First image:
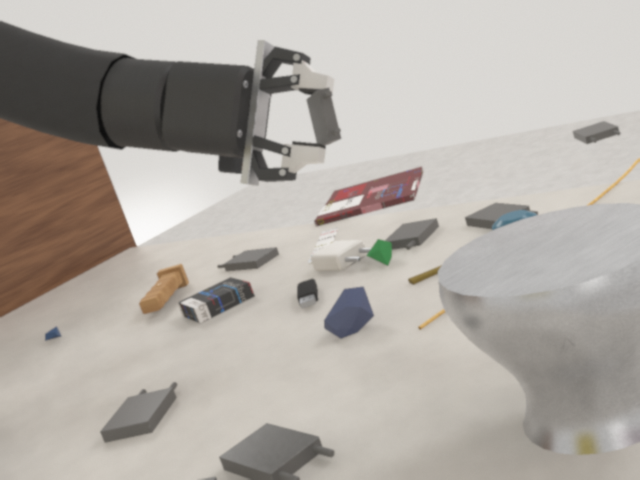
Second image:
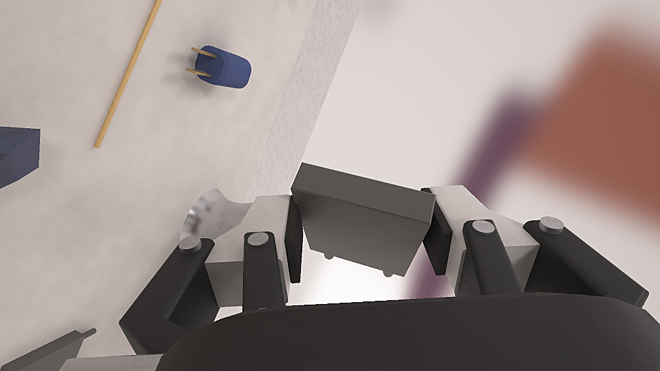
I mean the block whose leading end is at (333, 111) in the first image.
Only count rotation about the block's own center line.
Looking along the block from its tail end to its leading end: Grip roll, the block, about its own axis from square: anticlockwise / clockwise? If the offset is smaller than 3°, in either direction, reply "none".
Clockwise
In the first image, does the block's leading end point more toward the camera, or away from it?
Toward
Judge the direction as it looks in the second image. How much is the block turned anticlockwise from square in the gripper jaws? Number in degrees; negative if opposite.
-21
